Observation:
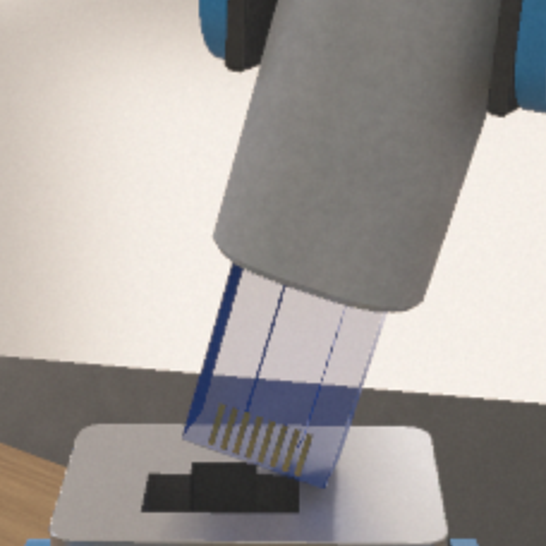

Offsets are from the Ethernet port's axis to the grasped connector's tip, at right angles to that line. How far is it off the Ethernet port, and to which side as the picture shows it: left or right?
3.0 mm to the right

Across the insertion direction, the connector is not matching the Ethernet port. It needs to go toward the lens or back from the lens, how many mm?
Toward the lens, 3.6 mm.

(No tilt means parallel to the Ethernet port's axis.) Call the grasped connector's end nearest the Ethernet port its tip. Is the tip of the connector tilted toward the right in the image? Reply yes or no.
no

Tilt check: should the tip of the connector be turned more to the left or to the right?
right

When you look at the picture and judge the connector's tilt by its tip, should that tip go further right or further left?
The tip should go further right.

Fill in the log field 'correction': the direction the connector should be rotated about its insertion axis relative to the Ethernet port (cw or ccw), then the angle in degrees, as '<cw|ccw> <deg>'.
ccw 11

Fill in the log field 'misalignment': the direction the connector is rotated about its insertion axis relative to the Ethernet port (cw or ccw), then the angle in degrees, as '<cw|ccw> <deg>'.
cw 11

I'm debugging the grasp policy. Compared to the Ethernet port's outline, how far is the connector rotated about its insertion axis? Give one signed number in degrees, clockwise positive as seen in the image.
11°
